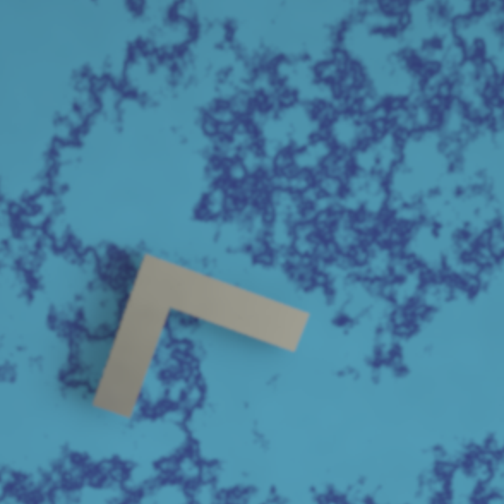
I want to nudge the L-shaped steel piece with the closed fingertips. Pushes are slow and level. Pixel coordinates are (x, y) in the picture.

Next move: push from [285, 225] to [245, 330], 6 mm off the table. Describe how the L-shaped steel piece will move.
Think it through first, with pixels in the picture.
In the picture, it goes mostly down.
The center of mass is at [182, 324].
The push's line passes right of the center of mass.
Pushing down, right of the center of mass, turns it clockwise.
Answer: It slides, and turns clockwise by about 25° (seen from above).
